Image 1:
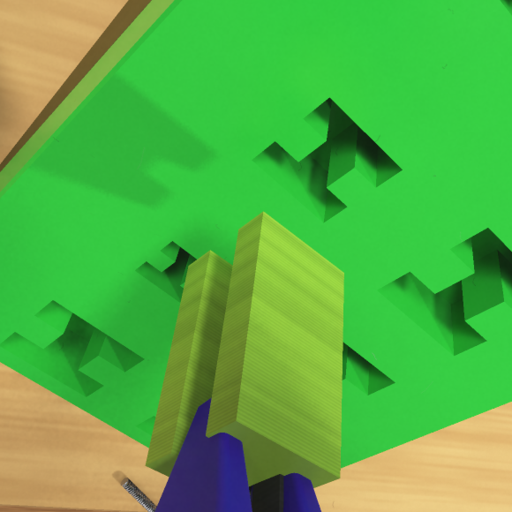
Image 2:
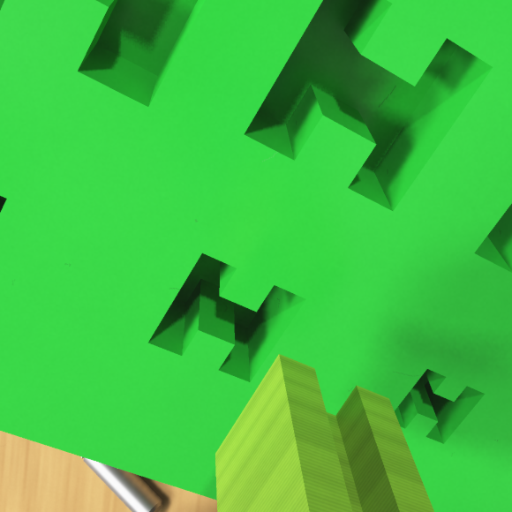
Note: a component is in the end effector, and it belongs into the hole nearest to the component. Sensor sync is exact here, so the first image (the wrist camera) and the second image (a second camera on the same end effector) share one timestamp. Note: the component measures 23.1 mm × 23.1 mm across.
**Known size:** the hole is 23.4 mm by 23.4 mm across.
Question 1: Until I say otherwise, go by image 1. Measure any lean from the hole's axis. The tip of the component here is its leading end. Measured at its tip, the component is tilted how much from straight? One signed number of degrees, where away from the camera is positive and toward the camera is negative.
-2.8°
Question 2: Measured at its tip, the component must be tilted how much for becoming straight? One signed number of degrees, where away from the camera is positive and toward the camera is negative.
+2.8°
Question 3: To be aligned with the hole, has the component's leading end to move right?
Yes
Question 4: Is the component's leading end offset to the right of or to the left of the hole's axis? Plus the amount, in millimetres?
Left, 9.2 mm
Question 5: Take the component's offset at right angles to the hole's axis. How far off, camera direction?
11.9 mm too far from the camera.
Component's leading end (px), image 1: (265, 269)
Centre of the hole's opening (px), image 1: (326, 164)
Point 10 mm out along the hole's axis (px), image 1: (322, 193)
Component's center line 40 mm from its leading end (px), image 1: (245, 439)
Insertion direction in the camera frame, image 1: [0.13, -0.71, 0.69]
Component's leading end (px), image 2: (302, 426)
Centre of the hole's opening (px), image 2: (227, 321)
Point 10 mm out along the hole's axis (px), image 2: (227, 351)
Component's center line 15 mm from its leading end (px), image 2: (316, 488)
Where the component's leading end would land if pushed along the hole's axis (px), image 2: (291, 346)
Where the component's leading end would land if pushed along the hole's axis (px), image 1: (279, 200)
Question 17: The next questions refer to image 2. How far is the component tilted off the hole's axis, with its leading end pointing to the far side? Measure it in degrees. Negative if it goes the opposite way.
+3.3
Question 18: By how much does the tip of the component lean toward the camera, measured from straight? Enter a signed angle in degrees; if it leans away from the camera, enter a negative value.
-3.3°
